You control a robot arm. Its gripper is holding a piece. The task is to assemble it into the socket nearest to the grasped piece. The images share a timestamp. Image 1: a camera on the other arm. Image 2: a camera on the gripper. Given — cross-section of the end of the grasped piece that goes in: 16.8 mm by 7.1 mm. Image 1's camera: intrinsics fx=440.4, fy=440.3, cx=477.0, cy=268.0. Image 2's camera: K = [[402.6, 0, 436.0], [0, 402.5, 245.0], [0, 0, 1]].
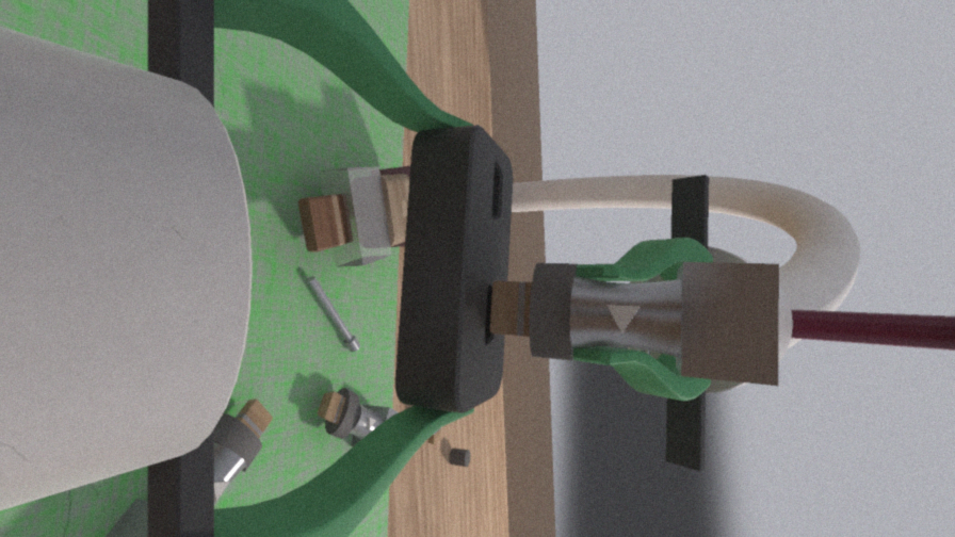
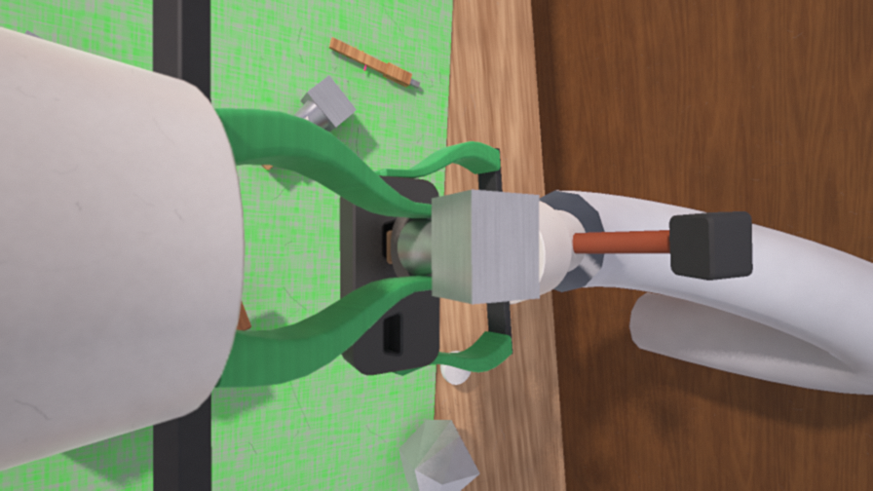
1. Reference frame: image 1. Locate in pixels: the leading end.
(494, 307)

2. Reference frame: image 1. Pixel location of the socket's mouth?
(491, 315)

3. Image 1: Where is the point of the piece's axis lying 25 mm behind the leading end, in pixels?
(572, 311)

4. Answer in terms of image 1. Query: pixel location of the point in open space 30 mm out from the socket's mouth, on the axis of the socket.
(585, 321)

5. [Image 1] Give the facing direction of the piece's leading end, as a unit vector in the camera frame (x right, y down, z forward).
[-0.93, -0.03, 0.36]

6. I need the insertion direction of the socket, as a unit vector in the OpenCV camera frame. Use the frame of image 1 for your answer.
[-0.93, -0.03, 0.36]

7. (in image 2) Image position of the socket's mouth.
(392, 241)

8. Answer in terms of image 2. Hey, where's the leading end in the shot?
(393, 247)

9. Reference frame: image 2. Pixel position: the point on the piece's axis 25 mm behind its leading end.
(420, 247)

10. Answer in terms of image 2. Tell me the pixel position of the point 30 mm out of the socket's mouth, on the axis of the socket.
(425, 239)

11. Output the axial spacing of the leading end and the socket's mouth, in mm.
1.2

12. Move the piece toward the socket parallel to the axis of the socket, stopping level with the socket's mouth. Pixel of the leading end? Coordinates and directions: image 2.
(392, 247)

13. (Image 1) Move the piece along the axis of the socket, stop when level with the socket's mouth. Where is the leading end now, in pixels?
(491, 306)

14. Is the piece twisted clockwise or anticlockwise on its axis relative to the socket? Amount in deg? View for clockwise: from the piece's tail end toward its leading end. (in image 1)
0 degrees

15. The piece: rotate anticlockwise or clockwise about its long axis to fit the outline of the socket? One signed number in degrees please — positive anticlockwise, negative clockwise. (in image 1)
0

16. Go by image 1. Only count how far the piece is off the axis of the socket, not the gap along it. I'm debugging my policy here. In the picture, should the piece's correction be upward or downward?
Downward
